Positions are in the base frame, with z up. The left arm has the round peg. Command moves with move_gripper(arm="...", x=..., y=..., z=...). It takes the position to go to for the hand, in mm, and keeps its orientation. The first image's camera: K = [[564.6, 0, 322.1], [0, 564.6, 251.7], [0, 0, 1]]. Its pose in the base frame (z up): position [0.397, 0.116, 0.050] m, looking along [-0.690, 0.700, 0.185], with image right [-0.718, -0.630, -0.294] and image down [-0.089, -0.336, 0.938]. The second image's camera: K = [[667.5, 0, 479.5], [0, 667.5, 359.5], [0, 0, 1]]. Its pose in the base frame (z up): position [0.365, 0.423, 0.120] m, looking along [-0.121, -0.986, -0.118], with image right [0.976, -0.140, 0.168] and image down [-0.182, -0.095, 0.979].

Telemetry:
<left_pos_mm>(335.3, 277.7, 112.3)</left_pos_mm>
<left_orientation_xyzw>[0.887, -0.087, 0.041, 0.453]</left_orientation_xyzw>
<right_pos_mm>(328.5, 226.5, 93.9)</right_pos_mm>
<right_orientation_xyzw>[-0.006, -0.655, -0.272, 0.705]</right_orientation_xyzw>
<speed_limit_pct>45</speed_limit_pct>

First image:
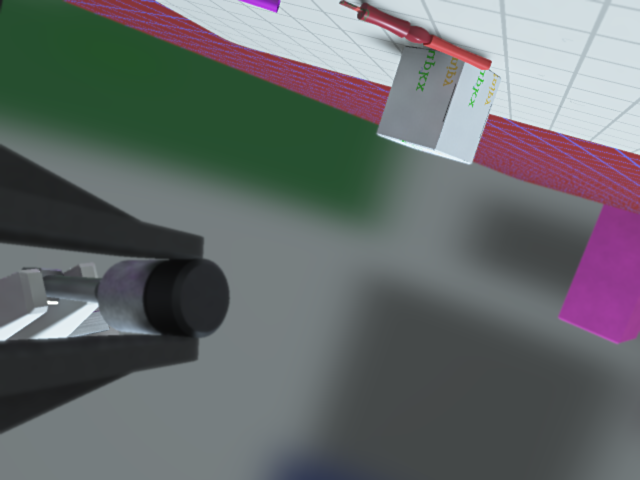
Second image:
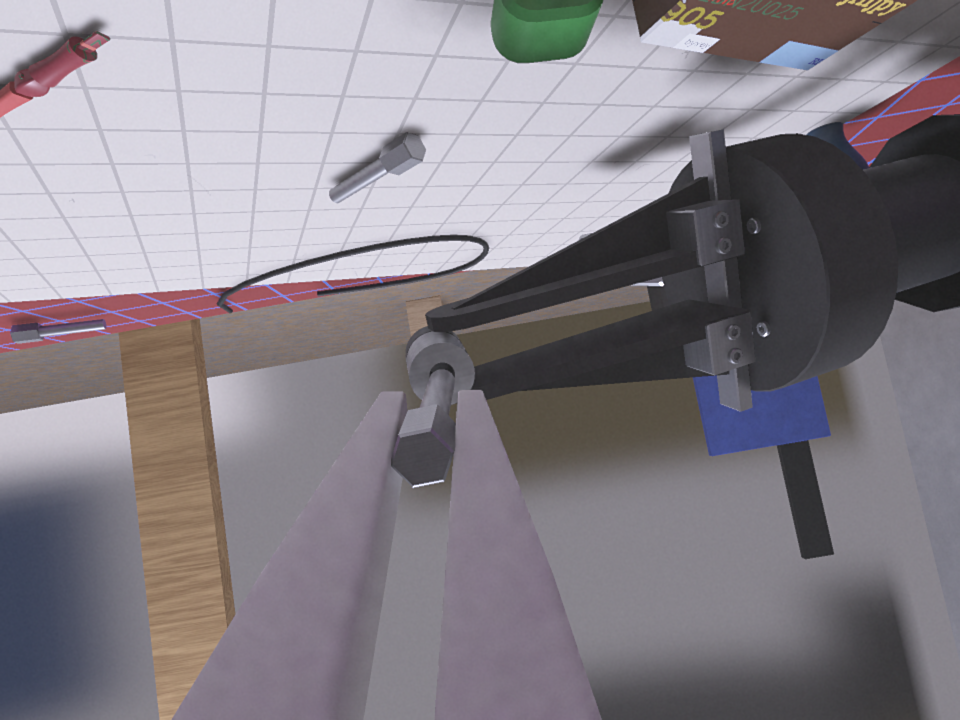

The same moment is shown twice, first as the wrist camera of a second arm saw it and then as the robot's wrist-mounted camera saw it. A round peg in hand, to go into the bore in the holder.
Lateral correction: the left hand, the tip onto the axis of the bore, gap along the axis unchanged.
move_gripper(arm="left", x=336.1, y=277.2, z=113.2)
